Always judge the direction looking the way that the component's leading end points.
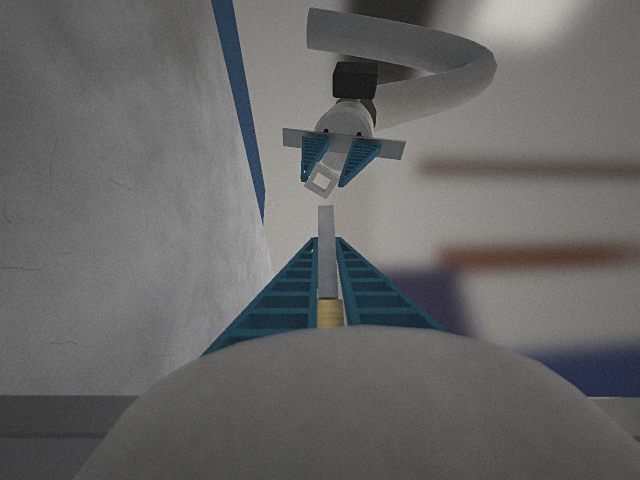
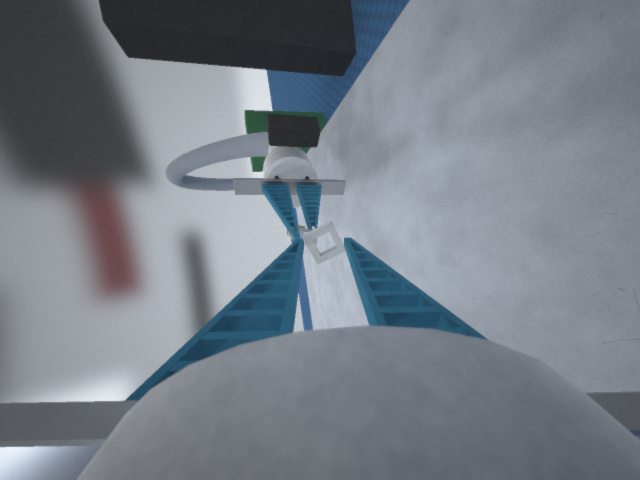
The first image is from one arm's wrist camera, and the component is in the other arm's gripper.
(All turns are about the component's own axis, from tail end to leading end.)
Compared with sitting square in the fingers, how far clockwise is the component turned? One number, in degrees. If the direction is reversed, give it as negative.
-26.4
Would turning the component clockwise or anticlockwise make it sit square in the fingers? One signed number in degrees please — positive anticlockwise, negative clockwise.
-26.4
